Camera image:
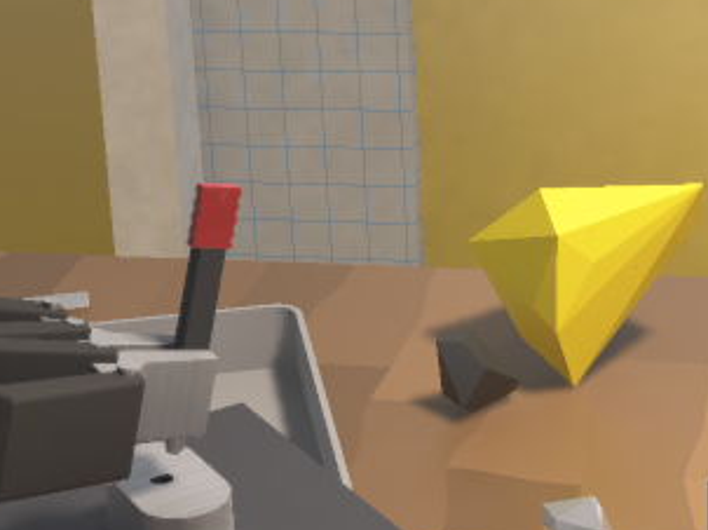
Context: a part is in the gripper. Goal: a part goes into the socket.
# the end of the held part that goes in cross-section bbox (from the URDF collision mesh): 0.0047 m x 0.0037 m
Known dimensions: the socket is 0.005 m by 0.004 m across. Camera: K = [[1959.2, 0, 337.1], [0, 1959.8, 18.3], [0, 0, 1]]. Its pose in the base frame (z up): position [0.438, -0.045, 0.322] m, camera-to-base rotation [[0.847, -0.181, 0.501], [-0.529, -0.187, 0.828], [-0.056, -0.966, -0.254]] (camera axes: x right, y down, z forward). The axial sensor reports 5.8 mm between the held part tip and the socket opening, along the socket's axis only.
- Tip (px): [173, 452]
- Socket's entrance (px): [162, 479]
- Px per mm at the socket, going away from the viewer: 2.0
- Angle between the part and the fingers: 90 degrees
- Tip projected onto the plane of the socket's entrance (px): [175, 474]
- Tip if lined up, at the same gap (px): [160, 456]
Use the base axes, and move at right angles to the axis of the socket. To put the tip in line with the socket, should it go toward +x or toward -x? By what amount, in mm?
-x, 3.6 mm
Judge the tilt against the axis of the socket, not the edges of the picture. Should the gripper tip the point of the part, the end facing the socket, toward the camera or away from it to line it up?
Away from it
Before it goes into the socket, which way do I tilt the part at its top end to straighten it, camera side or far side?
Camera side
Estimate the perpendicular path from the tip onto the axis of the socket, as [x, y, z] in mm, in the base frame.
[-3.6, -0.2, 0.0]
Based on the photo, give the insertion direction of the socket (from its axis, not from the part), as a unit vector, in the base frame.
[0.00, 0.00, -1.00]
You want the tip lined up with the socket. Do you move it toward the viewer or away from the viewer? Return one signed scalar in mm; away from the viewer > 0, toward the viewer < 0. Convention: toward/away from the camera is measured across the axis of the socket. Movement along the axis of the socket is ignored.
-1.7
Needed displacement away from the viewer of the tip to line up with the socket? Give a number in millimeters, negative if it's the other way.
-1.7
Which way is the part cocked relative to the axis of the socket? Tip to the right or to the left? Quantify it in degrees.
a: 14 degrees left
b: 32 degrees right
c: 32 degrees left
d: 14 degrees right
a
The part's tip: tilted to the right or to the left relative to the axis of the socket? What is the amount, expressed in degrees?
Left, 14 degrees
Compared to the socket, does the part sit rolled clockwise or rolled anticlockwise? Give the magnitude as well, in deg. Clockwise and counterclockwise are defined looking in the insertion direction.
Unclear from this view: somewhere between 39 degrees clockwise and 16 degrees anticlockwise. A closer look or another angle would help.
